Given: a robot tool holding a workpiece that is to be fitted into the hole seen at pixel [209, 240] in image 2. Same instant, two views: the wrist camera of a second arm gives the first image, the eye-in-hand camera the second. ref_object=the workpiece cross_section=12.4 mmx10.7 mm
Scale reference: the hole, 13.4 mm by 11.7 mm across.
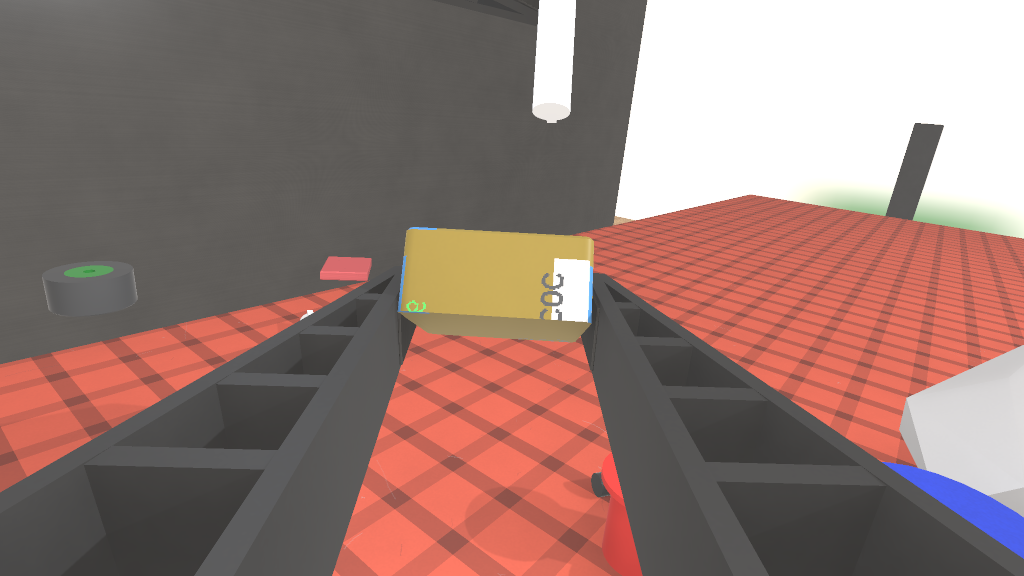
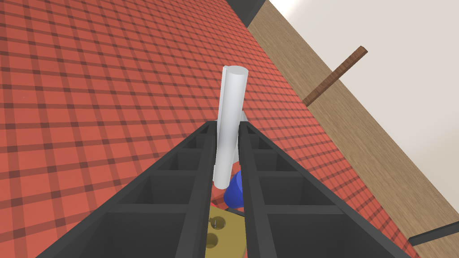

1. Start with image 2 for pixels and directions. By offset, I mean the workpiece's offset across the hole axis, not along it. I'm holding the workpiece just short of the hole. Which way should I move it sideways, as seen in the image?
Left.
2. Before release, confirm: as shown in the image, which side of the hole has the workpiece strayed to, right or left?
Right
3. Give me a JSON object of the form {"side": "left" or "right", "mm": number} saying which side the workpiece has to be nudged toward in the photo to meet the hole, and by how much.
{"side": "left", "mm": 7}
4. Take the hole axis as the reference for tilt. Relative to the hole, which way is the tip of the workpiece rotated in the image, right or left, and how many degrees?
Left, 4 degrees
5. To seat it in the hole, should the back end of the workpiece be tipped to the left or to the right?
left
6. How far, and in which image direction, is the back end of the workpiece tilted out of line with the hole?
4° to the right
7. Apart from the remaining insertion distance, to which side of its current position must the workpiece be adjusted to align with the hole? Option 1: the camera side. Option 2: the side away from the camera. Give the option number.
1
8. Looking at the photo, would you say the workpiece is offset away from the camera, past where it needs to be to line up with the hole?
Yes
